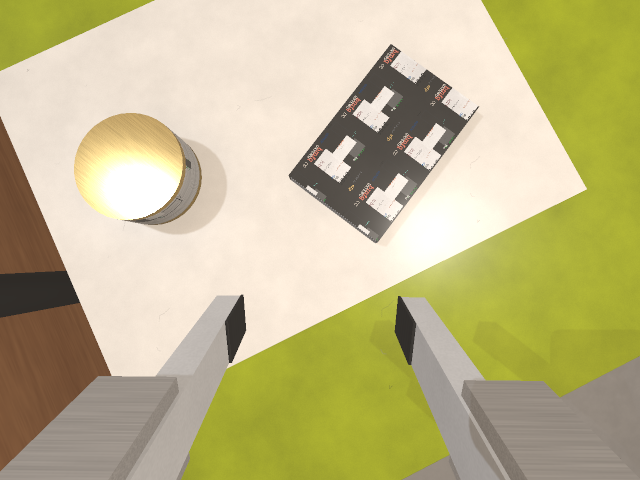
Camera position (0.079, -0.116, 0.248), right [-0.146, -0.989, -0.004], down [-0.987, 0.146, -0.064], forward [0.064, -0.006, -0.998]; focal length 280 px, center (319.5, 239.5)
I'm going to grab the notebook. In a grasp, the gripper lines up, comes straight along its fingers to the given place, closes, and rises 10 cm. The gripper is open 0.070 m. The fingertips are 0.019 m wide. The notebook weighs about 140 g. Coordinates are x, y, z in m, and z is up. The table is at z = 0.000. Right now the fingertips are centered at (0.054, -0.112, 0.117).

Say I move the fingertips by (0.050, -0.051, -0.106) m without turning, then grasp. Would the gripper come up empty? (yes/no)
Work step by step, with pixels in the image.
Open fingertips: (330, 221) and (412, 221)
Their height above the table: 0.011 m
Way in: clear.
The fingers overlap it by 0.005 m from their tips.
They meet a corner or a slope.
That's too steep for friction to hold.
Answer: yes

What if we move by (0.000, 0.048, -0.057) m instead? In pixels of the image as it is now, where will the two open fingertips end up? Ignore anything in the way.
(197, 306) and (302, 307)

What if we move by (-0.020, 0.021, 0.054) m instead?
(121, 439) and (384, 442)

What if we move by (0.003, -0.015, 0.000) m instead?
(276, 300) and (426, 302)

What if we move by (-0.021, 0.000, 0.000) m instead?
(251, 358) and (403, 359)

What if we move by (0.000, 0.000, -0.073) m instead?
(272, 292) and (369, 293)

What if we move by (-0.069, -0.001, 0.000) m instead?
(266, 465) and (422, 467)

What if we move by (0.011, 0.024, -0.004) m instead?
(195, 295) and (341, 297)
